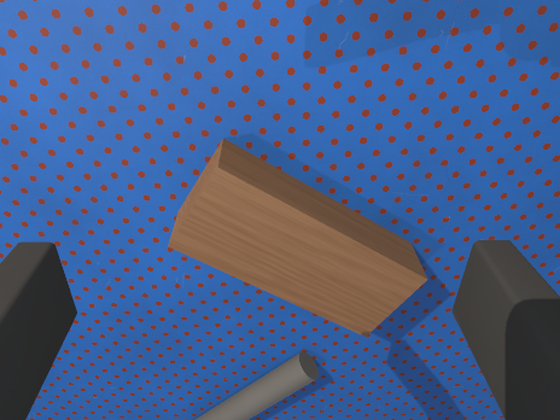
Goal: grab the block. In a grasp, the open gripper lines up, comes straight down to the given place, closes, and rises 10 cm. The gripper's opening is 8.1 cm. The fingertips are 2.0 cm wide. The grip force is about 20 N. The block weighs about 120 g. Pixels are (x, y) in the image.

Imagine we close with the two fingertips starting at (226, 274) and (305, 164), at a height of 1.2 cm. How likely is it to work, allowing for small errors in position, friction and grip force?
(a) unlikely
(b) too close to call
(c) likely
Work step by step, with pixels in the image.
Way in: clear.
The fingers overlap it by 2.0 cm from their tips.
Width at the pads: 5.0 cm
Once gripped, the pads press on it head-on.
Weight: about 120 g
Center of mass: (299, 244), 2.2 cm horizontally from the middle of where it's gripped
The pads can hold that.
Answer: c
